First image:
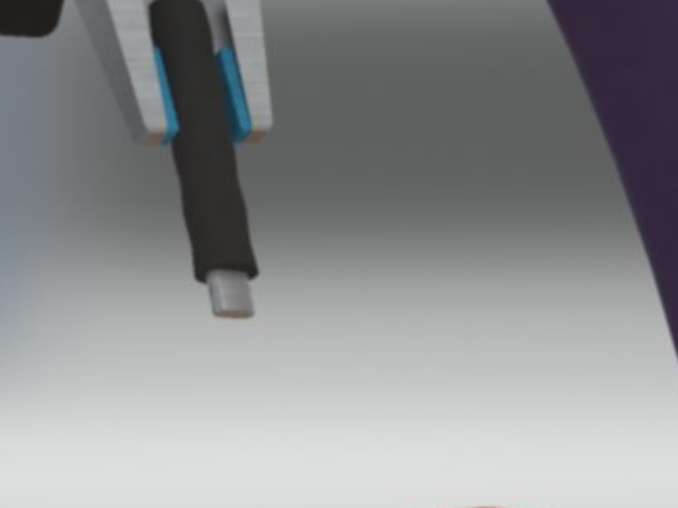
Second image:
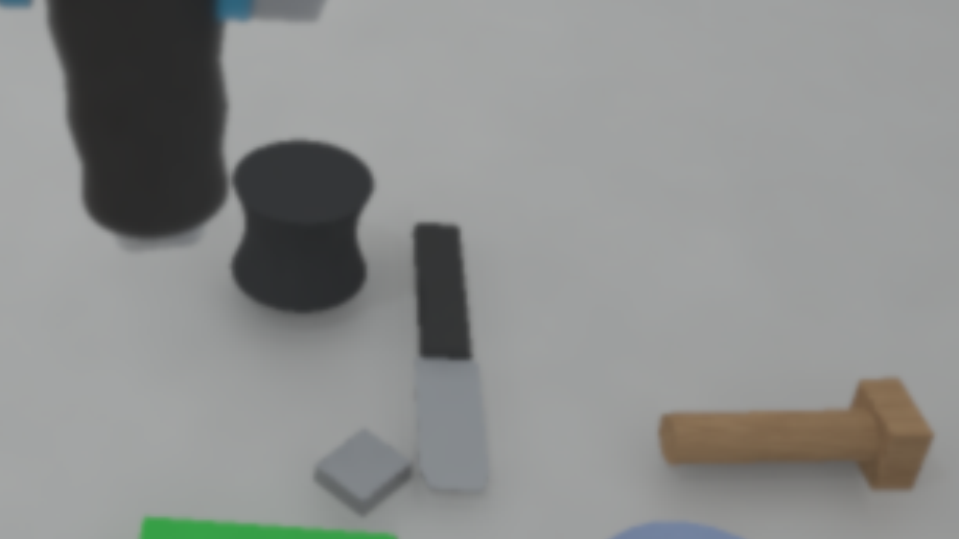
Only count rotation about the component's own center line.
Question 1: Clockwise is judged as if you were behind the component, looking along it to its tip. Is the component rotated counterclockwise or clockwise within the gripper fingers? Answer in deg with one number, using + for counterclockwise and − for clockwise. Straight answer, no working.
9.4
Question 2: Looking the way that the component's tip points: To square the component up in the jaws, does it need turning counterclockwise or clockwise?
clockwise
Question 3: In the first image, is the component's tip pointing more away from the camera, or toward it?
toward
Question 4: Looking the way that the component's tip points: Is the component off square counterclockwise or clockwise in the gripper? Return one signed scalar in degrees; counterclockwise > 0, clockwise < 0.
9.4
